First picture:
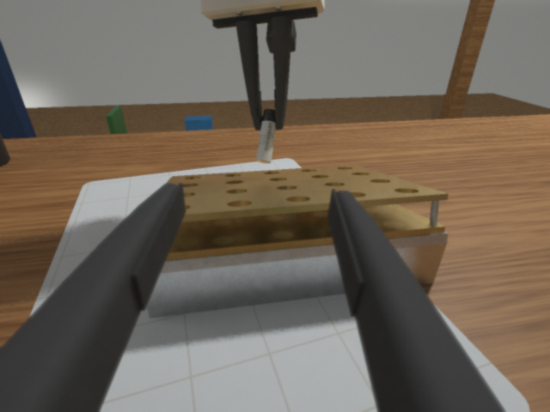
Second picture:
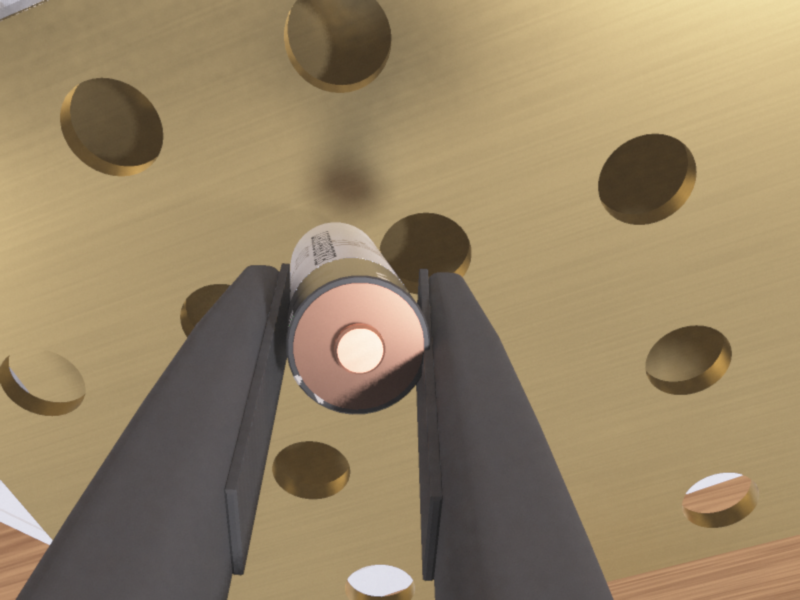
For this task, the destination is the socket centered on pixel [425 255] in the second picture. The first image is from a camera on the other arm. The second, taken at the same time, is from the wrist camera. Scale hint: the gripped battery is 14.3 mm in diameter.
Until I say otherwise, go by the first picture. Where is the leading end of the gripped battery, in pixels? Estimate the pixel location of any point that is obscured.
(263, 162)
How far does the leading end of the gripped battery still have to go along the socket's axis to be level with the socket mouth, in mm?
16 mm
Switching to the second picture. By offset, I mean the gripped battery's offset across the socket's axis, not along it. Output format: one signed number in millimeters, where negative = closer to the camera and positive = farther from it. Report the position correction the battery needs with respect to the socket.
5
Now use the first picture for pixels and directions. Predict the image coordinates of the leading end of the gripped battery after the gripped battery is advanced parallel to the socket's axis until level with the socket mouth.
(264, 178)
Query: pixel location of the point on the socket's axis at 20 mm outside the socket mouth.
(277, 157)
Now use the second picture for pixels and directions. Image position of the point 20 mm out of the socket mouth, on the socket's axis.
(429, 312)
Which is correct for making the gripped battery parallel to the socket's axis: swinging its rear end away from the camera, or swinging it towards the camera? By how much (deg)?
Away, 19°
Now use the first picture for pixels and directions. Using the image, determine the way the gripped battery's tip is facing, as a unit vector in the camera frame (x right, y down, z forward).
[-0.15, 0.99, -0.06]
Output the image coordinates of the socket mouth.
(278, 179)
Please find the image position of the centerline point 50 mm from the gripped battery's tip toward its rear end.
(271, 111)
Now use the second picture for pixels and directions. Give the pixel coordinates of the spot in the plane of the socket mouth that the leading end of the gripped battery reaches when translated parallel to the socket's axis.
(341, 225)
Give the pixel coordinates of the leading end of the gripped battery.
(335, 266)
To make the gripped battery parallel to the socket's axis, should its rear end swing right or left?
Left
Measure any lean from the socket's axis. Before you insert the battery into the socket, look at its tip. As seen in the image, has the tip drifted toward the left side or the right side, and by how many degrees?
The left side, 6 degrees
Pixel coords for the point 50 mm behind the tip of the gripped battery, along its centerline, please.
(359, 347)
